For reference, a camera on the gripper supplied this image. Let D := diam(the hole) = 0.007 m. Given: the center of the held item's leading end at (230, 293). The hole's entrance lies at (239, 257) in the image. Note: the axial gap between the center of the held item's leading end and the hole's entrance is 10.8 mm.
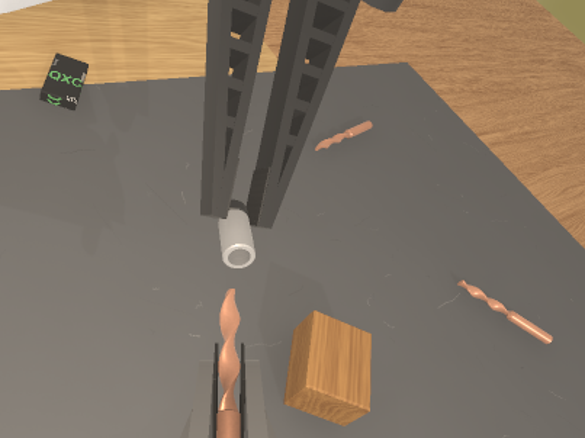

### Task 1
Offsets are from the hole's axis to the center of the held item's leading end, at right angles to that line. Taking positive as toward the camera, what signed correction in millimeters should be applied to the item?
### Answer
+4.0 mm
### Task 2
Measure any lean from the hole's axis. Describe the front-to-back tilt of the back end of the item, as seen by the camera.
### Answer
Leaning away from the camera
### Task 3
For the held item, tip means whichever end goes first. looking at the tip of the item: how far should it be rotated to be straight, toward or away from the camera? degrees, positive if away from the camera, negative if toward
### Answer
+8°
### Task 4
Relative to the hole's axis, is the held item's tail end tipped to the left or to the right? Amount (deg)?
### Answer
left, 7°
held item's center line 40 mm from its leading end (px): (228, 426)
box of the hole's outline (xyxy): [227, 249, 250, 265]
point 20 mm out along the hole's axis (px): (247, 306)
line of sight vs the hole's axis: 44°
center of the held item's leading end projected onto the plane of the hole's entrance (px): (226, 268)
